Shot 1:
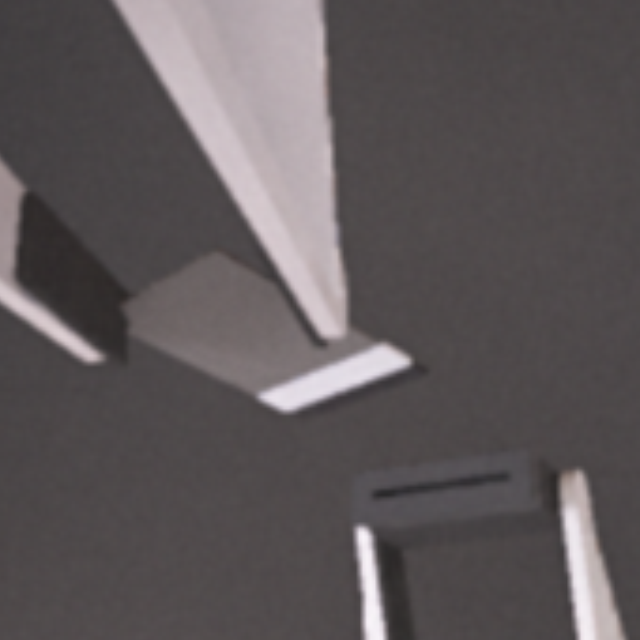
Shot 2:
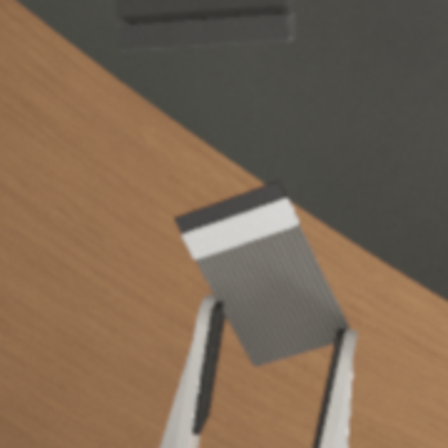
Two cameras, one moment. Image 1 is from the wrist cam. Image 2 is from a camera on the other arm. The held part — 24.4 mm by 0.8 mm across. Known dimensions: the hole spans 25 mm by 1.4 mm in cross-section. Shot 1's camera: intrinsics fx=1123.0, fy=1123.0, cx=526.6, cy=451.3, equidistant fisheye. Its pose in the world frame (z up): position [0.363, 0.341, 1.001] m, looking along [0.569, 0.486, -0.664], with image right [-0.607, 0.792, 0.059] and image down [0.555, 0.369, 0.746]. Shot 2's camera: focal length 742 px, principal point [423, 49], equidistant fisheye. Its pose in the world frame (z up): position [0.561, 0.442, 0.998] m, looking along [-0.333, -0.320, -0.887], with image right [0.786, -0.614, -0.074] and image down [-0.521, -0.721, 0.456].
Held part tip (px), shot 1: [364, 396]
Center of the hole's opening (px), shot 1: [438, 485]
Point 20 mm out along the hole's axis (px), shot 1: [391, 452]
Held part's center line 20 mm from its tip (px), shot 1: [264, 343]
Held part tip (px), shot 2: [225, 199]
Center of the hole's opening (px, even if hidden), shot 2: [207, 45]
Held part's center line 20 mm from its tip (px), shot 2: [265, 281]
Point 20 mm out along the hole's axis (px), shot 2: [216, 148]
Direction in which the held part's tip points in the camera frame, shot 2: [-0.35, -0.92, -0.19]
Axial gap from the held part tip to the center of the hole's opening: 31.8 mm
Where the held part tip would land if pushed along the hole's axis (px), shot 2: [210, 43]
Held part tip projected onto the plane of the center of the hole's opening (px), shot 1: [442, 456]
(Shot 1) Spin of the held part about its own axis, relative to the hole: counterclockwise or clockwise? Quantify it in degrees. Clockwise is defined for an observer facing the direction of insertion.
Counterclockwise, 1 deg
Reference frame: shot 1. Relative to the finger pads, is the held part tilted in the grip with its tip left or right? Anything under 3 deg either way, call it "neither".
Right
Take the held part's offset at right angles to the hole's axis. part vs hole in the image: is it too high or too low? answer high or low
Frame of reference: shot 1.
high
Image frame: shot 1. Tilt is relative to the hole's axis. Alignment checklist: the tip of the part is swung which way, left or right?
right
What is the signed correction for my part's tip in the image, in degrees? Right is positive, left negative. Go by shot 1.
-18°
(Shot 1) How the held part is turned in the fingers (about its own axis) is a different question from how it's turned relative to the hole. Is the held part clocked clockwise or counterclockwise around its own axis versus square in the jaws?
Clockwise
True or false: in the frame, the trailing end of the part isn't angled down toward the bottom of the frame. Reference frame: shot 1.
True
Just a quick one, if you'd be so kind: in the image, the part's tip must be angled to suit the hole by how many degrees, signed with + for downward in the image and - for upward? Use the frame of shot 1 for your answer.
-5°
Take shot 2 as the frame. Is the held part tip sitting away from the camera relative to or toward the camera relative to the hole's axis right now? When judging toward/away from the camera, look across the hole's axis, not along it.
Away
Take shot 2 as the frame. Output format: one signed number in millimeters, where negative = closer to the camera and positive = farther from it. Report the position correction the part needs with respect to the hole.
-5.0
